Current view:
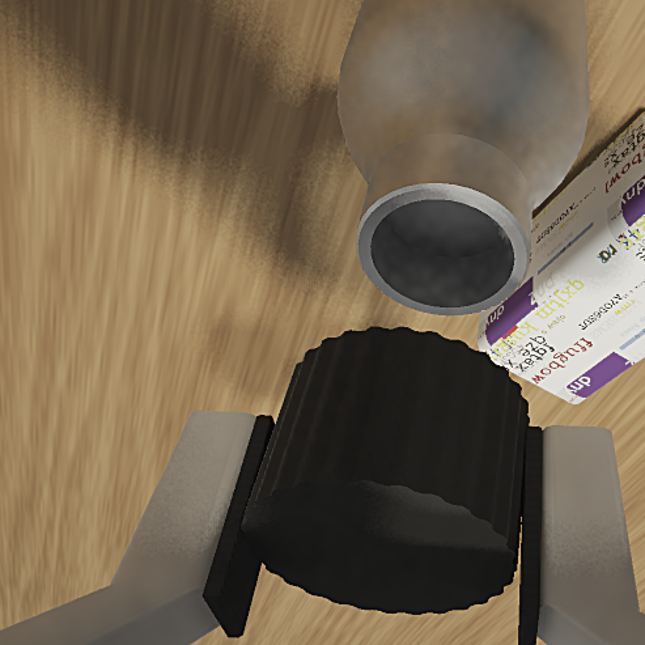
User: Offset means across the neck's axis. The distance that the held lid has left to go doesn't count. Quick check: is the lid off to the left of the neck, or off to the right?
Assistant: It's off to the left.
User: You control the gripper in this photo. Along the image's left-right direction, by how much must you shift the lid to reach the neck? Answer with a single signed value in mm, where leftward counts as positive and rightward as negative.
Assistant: -1 mm
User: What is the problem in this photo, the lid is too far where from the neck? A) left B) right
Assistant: A
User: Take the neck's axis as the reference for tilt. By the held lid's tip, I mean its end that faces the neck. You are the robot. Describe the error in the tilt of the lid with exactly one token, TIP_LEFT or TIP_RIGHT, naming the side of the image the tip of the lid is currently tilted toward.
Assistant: TIP_RIGHT
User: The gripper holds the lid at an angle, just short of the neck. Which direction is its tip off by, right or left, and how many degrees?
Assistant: Right, 2.5 degrees
